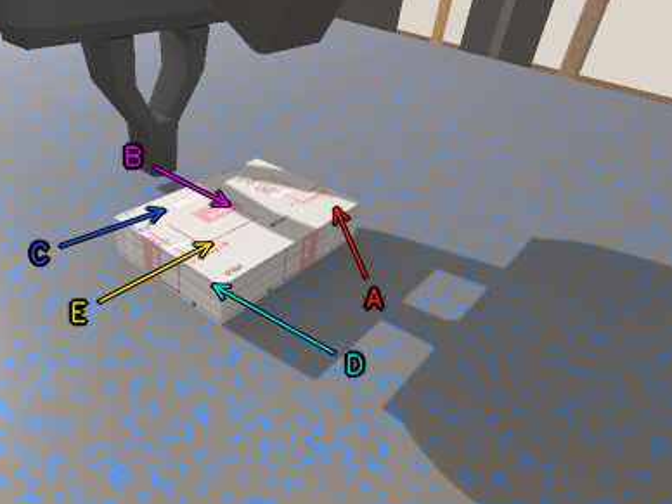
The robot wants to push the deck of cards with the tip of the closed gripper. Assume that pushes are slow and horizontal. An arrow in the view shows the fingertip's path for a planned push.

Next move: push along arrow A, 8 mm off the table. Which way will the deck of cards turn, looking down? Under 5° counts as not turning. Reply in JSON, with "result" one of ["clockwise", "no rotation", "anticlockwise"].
{"result": "anticlockwise"}
